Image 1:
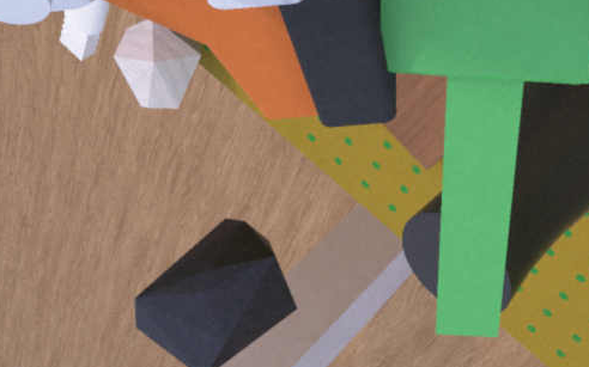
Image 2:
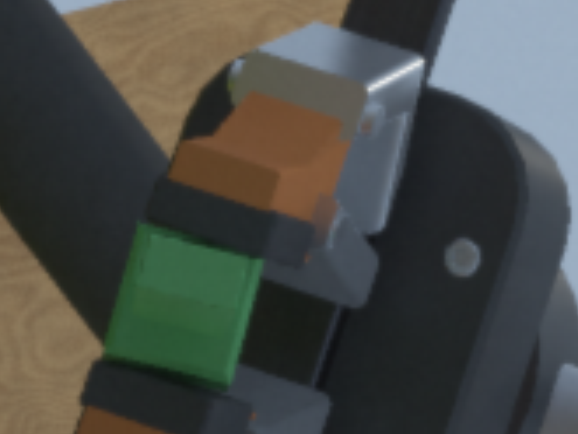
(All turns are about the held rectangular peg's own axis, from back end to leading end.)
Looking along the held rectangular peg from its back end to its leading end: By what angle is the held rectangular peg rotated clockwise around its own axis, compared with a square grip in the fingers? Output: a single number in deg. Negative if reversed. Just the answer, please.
4
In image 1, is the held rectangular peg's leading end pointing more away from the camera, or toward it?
away
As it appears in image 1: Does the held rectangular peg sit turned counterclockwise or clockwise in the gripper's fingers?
clockwise
